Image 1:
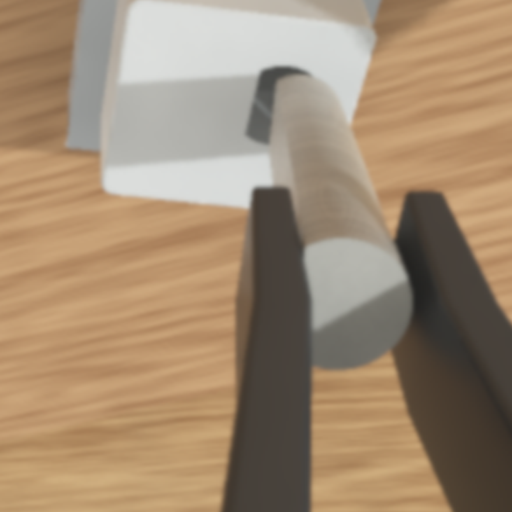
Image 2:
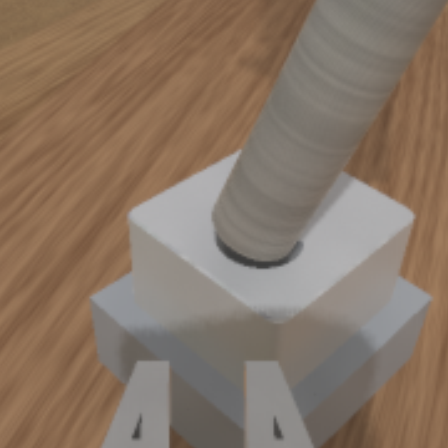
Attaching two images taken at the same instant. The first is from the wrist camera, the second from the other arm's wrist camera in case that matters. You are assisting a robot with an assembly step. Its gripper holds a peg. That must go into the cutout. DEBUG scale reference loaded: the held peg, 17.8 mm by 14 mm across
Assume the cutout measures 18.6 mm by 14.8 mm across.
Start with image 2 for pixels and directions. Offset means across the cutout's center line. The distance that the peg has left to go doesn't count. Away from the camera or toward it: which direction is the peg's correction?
Away from the camera.
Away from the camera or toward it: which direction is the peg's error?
Toward the camera.
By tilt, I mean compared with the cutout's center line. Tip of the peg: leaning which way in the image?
Left
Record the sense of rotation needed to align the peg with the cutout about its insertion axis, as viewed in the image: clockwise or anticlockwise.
clockwise
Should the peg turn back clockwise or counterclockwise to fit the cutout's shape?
clockwise
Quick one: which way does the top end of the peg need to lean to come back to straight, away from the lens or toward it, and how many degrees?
Away from the lens, 5°
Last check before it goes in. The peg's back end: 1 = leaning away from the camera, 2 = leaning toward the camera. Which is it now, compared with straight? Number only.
2
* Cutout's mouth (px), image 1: (278, 106)
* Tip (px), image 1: (298, 119)
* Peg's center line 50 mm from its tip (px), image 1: (315, 196)
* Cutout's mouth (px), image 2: (259, 237)
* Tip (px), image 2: (253, 225)
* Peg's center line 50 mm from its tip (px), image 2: (370, 19)
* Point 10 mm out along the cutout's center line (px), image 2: (263, 199)
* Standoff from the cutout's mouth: 0.55 cm
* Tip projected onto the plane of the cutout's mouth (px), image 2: (252, 246)
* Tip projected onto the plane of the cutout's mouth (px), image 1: (294, 104)
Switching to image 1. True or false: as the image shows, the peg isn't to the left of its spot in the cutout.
True
